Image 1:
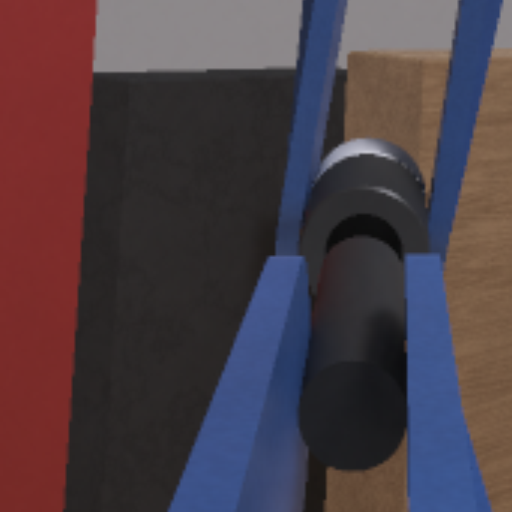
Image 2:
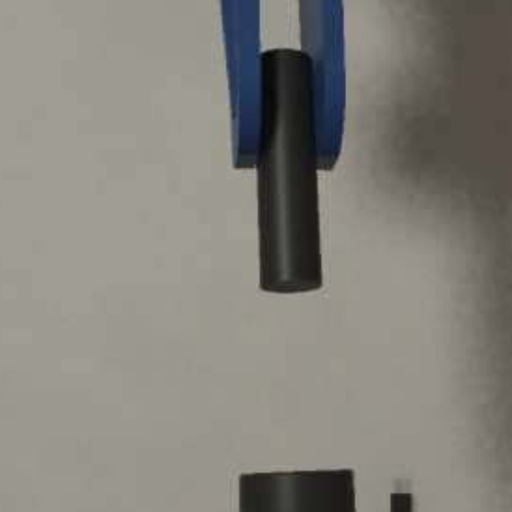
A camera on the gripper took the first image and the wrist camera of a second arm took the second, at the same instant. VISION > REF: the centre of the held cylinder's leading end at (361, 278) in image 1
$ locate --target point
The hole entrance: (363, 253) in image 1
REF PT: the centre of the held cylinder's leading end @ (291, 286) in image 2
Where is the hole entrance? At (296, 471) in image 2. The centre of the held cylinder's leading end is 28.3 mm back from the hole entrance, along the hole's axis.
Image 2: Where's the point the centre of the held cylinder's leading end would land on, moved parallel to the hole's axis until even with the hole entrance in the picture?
(297, 471)

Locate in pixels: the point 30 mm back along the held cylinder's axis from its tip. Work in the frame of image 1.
(355, 380)

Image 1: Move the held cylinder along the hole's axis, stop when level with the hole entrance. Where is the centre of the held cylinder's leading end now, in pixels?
(367, 211)

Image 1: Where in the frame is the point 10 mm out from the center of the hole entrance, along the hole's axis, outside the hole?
(361, 276)

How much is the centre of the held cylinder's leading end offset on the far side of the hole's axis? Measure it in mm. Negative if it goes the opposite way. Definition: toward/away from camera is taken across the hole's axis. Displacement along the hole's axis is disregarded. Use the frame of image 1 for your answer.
-6

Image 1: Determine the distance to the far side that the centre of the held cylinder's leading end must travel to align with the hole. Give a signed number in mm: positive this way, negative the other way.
6

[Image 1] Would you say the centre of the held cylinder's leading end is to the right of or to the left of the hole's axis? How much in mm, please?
0 mm

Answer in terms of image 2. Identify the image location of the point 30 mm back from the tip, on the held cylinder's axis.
(284, 108)
